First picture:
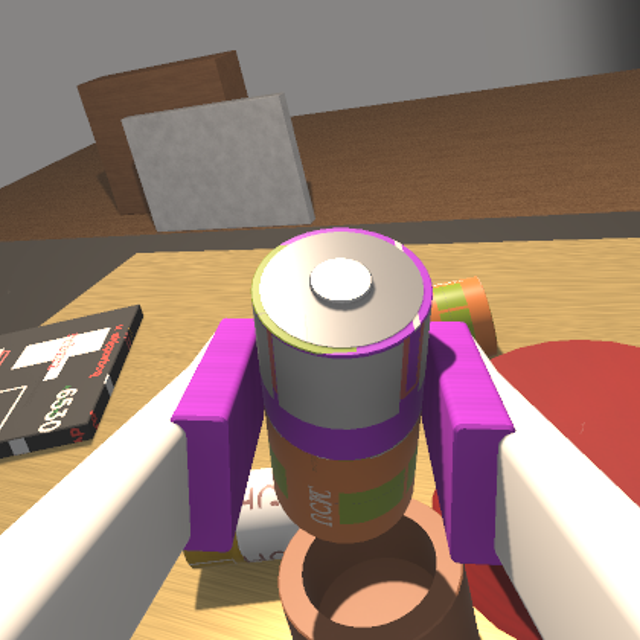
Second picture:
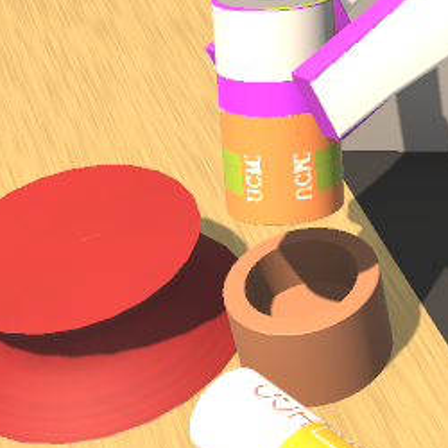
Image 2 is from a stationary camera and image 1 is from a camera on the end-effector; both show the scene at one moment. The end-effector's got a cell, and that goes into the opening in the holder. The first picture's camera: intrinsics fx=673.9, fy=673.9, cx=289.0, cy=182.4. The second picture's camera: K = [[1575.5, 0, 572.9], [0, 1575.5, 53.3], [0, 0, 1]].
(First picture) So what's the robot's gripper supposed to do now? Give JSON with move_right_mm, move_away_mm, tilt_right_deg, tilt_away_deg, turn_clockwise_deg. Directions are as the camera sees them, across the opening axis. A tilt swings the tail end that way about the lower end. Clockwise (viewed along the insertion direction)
{"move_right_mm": 0.3, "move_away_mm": 0.0, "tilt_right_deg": -8, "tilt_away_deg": 19, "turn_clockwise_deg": 0}

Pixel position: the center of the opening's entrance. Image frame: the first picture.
(368, 562)

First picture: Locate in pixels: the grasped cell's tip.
(343, 472)

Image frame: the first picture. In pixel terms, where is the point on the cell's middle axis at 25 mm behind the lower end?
(342, 406)

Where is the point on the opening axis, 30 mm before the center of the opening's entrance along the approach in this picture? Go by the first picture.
(342, 465)

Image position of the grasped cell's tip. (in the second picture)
(285, 206)

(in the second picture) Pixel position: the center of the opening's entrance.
(301, 278)

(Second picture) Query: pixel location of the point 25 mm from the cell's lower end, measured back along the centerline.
(280, 121)

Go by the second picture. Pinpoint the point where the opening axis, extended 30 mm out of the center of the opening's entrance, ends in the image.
(283, 199)

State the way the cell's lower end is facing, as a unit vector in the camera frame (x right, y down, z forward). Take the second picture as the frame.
[0.01, 0.97, 0.25]

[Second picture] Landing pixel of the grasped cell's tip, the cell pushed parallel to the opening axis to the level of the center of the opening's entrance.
(302, 278)

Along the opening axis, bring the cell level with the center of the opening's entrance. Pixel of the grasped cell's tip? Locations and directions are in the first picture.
(367, 563)

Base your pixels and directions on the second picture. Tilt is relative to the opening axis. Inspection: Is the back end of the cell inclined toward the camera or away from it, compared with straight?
The back end is inclined 19° away from the camera.

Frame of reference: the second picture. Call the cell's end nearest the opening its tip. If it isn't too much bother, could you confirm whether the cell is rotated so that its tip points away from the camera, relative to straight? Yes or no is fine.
No
